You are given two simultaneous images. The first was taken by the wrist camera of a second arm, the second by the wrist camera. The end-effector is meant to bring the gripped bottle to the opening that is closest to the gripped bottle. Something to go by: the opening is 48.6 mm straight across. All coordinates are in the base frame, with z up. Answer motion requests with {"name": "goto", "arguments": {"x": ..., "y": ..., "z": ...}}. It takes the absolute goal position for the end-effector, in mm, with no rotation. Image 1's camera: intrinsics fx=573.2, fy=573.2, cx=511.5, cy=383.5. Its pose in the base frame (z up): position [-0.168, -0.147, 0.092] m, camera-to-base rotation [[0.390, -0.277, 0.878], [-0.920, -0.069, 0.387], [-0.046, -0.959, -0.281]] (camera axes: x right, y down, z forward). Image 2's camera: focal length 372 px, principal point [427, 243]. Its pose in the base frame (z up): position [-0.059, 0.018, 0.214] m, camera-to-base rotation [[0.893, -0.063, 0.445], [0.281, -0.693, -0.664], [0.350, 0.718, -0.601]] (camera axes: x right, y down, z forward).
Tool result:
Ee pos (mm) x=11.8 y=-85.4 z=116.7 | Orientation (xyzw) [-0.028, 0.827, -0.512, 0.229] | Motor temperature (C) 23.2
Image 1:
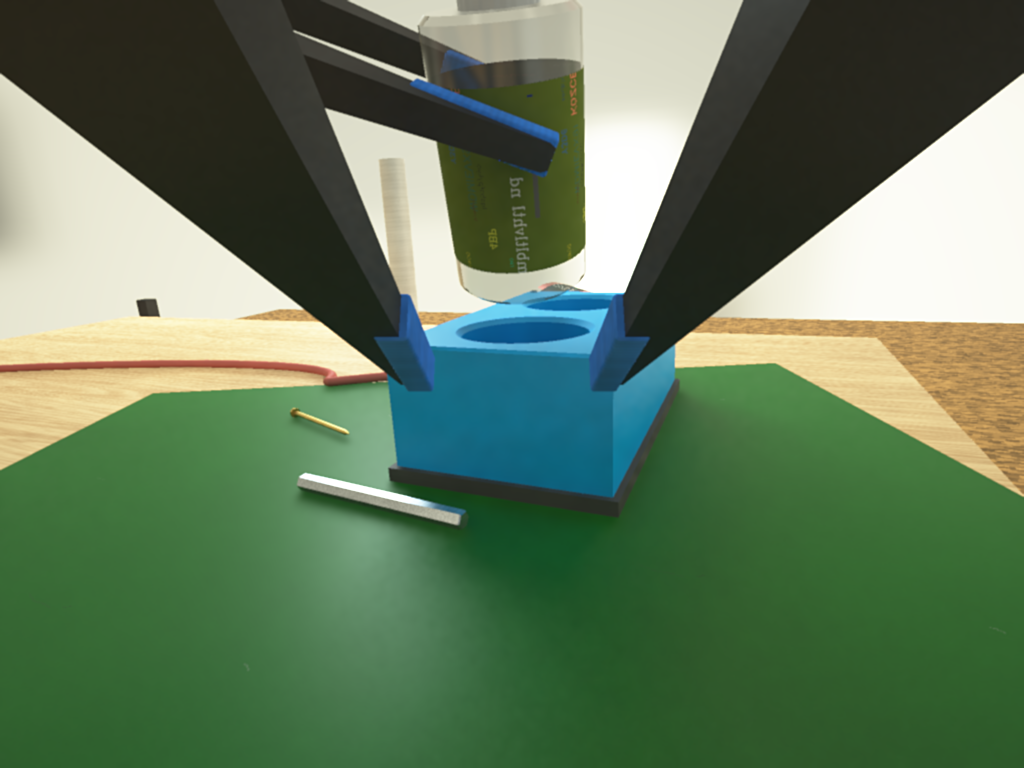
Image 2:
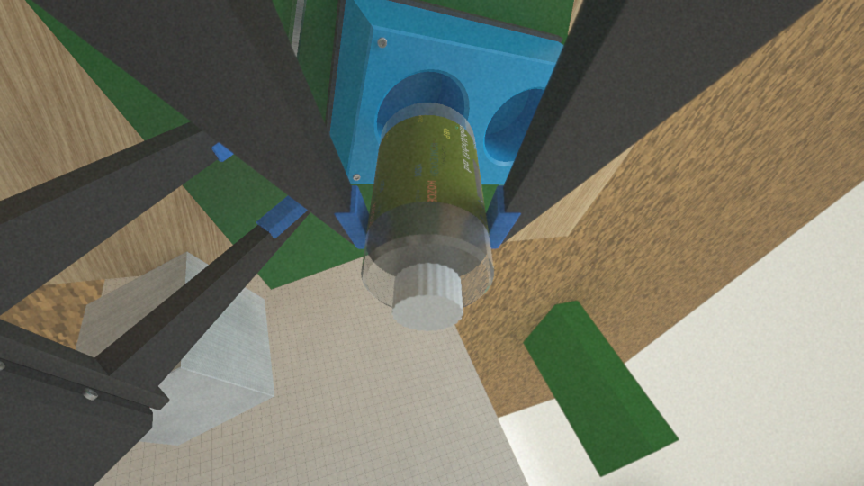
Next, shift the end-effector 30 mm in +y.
{"name": "goto", "arguments": {"x": 11.8, "y": -55.4, "z": 116.7}}
